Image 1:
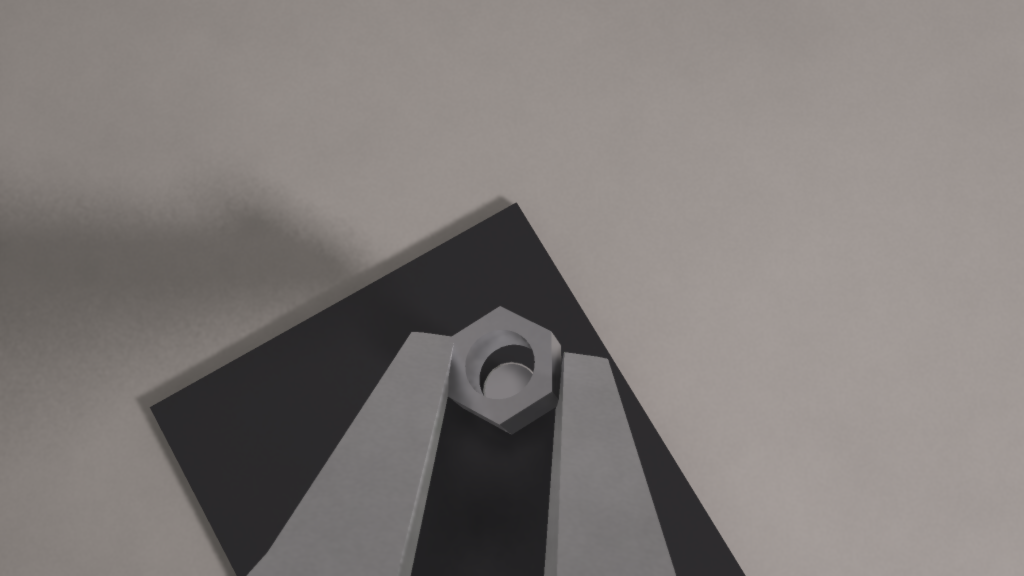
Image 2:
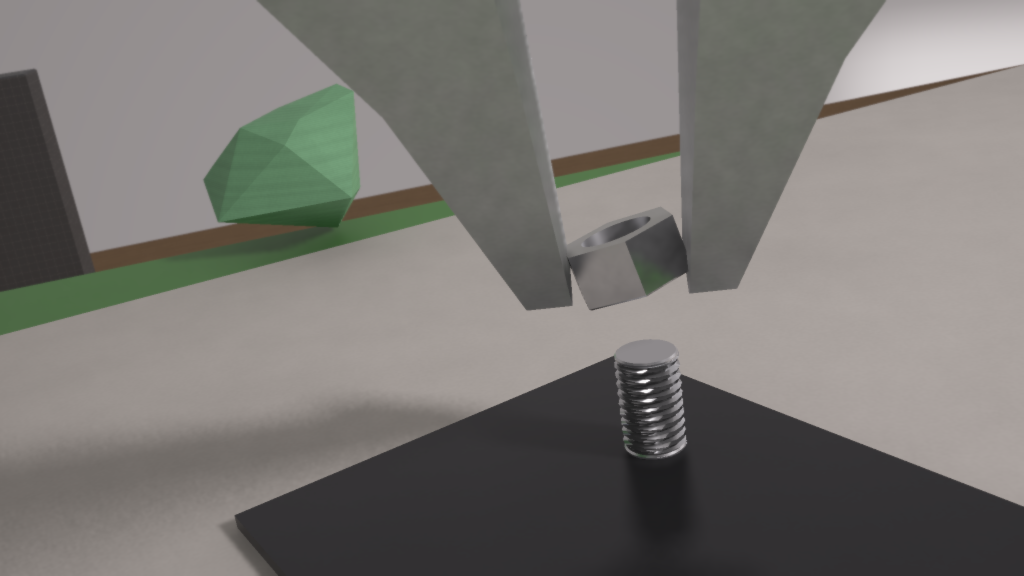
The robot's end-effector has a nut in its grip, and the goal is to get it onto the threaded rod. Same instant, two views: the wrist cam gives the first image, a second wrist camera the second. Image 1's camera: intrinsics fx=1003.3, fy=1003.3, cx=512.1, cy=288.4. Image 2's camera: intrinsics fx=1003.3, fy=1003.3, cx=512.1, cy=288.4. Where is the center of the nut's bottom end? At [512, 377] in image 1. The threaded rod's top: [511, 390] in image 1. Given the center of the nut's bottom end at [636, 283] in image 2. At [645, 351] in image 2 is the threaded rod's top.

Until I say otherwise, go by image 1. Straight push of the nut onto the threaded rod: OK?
Not yet. Swing the nut's top 14.3 deg right and 6.7 deg down in the image, pivoting on its leading end. Move the nut 1 mm down in the image. Then guide it straight on.
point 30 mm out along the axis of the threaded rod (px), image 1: [517, 366]
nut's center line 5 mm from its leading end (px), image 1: [505, 369]
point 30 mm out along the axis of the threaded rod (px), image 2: [625, 156]
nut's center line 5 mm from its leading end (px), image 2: [624, 253]
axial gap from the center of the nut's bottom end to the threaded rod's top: 11 mm
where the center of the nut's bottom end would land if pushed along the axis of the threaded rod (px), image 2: [643, 349]
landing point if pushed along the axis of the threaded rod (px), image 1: [510, 385]

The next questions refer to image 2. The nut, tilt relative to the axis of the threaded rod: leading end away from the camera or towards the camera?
towards
